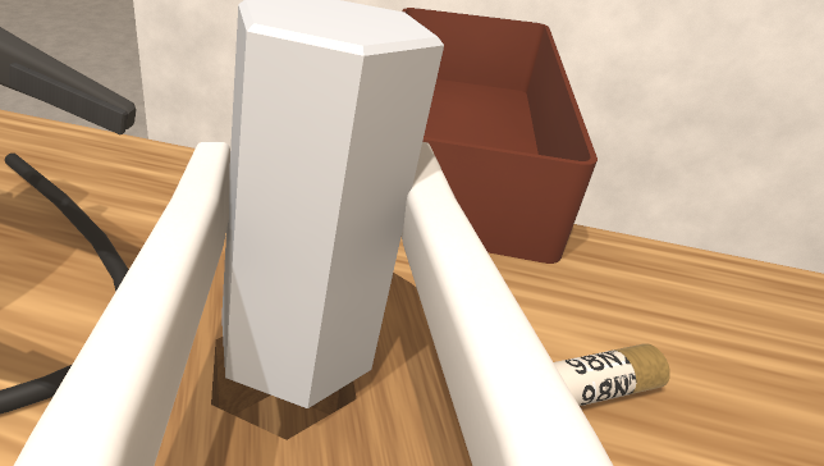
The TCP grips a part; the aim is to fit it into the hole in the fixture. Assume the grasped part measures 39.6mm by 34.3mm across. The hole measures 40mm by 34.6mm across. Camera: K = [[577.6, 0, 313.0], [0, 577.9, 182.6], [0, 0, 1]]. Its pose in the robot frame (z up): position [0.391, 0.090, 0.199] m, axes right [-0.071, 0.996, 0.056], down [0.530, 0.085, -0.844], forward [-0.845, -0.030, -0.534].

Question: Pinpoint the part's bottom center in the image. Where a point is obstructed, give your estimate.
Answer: (293, 346)

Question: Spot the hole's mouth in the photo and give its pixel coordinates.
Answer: (283, 368)

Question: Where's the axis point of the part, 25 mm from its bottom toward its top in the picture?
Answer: (304, 264)

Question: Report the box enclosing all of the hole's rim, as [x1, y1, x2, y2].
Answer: [211, 313, 355, 435]

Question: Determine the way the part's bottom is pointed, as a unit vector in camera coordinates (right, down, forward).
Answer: [-0.12, 0.87, 0.47]

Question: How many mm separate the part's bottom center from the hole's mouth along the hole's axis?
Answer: 7.1 mm

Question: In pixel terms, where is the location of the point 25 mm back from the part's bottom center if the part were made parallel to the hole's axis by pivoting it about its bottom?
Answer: (297, 268)

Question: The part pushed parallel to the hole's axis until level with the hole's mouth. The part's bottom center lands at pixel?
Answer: (292, 365)

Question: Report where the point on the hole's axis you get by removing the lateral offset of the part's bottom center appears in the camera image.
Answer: (283, 348)

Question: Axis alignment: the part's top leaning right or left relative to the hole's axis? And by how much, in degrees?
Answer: 3° right

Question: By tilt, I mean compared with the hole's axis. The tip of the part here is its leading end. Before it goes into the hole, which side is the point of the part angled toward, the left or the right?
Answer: It's angled toward the left.

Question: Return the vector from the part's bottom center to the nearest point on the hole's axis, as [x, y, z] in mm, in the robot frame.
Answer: [1.0, -2.3, 0.0]

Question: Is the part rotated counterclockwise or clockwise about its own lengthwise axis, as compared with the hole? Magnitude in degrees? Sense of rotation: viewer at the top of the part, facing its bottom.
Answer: 5° counterclockwise

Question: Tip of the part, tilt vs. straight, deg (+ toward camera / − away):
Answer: 4°

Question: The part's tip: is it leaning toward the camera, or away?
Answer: toward

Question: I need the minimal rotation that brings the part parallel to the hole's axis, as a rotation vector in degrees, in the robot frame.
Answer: [3, 4, 0]

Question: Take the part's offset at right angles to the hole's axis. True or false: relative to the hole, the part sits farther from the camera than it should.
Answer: True

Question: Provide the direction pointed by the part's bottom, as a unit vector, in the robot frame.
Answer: [0.07, -0.05, -1.00]
